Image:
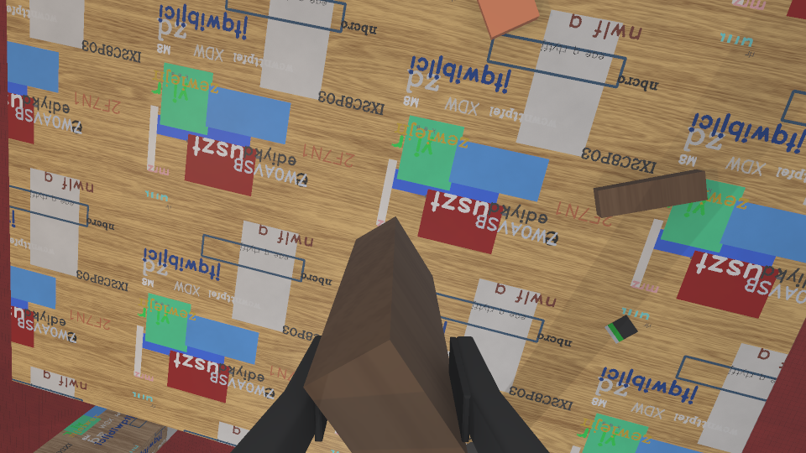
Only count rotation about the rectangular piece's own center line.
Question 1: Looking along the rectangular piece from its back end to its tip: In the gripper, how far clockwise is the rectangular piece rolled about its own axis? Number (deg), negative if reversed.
-31

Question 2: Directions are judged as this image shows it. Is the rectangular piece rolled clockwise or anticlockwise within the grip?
anticlockwise
